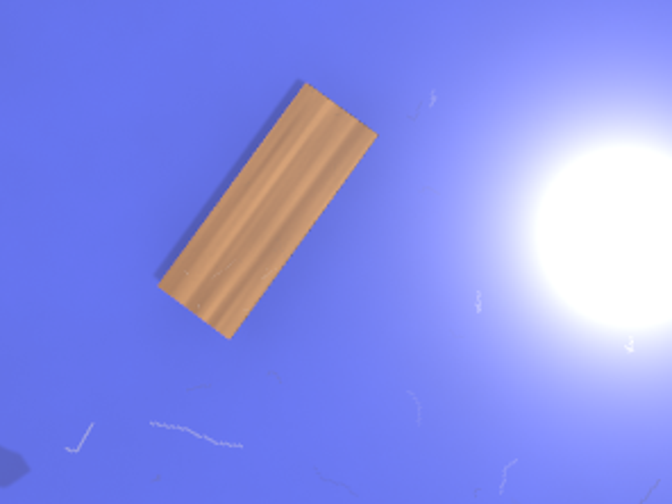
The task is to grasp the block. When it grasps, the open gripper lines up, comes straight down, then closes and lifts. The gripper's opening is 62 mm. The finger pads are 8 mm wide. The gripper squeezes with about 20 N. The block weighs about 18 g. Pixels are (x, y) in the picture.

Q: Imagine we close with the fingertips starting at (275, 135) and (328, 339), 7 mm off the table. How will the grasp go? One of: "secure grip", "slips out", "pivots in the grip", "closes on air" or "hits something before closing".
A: hits something before closing
